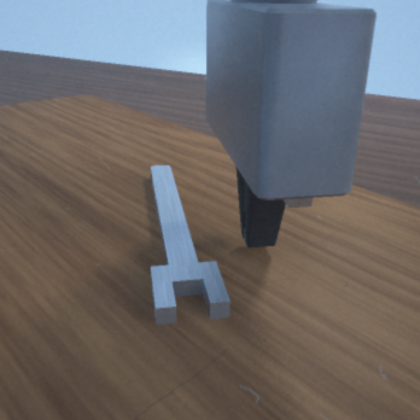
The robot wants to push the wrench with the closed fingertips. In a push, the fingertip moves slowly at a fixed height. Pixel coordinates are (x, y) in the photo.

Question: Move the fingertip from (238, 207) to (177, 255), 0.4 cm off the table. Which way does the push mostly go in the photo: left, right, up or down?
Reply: left

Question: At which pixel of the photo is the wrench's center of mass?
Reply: (173, 228)

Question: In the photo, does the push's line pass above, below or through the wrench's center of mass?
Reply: Below it

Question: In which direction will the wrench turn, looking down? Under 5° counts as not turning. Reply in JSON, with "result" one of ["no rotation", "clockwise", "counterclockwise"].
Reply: {"result": "clockwise"}
